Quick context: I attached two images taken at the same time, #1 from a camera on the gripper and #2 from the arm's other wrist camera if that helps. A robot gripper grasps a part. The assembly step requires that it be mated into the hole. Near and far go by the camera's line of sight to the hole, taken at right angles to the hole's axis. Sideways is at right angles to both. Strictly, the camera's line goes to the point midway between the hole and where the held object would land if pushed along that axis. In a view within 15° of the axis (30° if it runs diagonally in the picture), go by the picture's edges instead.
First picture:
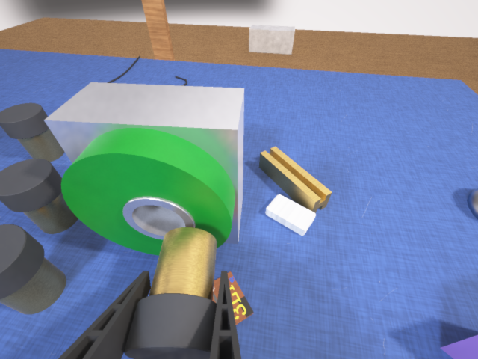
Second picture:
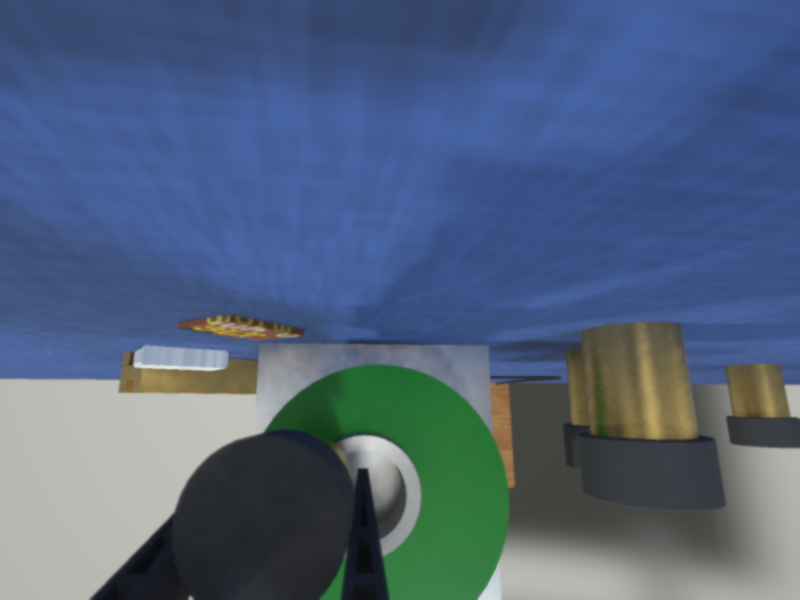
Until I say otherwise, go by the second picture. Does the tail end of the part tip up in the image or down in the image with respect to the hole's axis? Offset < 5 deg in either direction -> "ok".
ok

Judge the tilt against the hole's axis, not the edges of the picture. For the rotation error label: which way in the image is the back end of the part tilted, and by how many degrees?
Left, 5°

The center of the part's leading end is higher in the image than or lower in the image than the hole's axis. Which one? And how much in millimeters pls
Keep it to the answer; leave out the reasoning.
higher, 6.8 mm

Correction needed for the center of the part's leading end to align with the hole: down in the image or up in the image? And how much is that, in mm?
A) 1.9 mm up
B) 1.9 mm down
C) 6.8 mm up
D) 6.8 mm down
D

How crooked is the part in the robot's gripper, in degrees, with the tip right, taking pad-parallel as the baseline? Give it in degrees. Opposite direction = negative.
0
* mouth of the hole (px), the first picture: (159, 221)
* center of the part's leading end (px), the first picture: (190, 242)
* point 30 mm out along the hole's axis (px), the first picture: (139, 271)
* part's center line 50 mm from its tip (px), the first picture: (173, 344)
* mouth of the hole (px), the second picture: (363, 496)
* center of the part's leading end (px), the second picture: (306, 480)
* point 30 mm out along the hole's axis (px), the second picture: (366, 518)
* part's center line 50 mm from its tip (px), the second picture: (265, 522)
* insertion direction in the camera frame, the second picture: [-0.09, 0.22, 0.97]
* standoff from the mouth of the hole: 7.7 mm
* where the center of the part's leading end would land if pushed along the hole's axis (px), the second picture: (308, 476)
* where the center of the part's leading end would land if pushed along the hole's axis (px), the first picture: (193, 230)

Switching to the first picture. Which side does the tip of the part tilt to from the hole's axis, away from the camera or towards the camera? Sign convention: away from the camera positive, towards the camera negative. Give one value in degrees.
2
